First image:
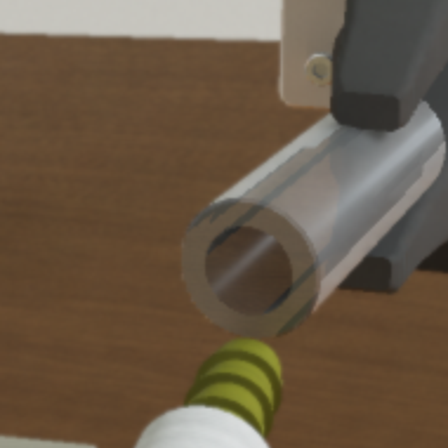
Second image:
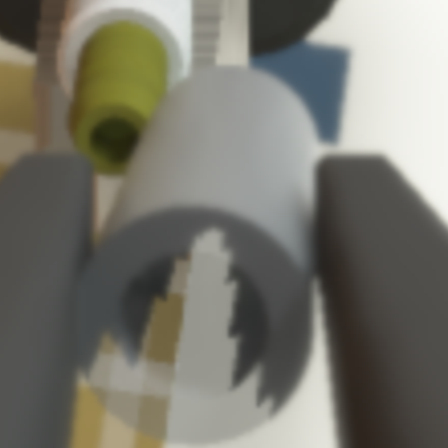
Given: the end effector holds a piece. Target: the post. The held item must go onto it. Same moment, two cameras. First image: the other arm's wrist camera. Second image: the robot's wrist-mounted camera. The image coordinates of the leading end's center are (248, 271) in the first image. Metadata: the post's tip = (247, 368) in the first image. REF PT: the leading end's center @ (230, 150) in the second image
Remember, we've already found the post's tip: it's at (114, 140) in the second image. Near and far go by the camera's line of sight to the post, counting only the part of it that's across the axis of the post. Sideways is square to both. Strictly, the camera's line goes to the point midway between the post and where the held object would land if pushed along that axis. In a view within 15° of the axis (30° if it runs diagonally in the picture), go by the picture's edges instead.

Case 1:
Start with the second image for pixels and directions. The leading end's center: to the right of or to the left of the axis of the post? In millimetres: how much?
8.1 mm right

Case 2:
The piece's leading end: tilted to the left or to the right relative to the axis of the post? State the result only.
right

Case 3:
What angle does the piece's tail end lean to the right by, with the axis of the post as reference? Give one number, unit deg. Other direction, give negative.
-4

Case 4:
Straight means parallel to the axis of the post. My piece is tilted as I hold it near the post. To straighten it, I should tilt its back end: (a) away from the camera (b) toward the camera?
a

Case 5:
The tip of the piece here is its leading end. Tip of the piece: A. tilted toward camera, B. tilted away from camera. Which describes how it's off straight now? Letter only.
B

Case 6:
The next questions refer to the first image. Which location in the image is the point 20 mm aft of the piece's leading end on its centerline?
(325, 201)

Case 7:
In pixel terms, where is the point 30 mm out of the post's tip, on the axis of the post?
(304, 231)

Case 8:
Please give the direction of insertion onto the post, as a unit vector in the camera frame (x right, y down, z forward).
[-0.11, 0.47, -0.88]

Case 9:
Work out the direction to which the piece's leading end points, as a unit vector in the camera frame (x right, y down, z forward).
[-0.27, 0.39, -0.88]

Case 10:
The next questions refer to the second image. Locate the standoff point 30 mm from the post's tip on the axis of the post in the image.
(91, 341)

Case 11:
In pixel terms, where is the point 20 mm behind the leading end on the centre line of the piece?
(215, 221)

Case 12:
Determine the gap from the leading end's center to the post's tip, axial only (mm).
1.3

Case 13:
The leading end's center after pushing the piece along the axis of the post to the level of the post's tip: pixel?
(230, 143)

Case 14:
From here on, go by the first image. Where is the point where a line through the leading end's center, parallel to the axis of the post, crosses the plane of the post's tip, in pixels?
(245, 277)
